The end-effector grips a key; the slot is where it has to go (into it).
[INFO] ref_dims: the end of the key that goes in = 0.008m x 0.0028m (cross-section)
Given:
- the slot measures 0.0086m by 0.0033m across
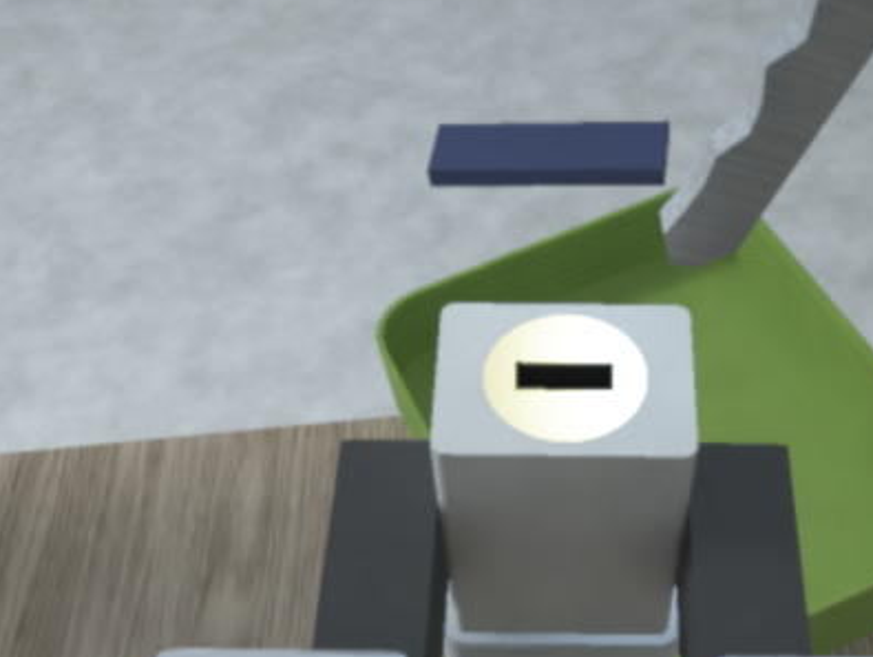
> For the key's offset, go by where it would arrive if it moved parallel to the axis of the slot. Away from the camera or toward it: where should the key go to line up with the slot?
Toward it
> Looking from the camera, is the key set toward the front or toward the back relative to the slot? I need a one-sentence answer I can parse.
It is set toward the back.
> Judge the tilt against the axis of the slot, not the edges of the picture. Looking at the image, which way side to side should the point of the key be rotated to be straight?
Right
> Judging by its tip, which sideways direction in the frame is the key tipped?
Left
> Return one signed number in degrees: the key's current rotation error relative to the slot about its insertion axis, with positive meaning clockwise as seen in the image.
-6
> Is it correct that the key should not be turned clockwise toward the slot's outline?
No
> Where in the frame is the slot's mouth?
(564, 376)
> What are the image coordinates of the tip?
(679, 254)
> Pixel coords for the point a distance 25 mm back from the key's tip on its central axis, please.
(831, 15)
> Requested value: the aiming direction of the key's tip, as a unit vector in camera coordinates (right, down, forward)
[-0.36, 0.49, 0.79]
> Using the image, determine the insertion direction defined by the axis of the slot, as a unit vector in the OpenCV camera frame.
[0.00, 0.53, 0.85]
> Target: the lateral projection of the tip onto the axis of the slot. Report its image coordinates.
(565, 350)
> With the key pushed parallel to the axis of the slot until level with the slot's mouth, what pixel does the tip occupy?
(676, 281)
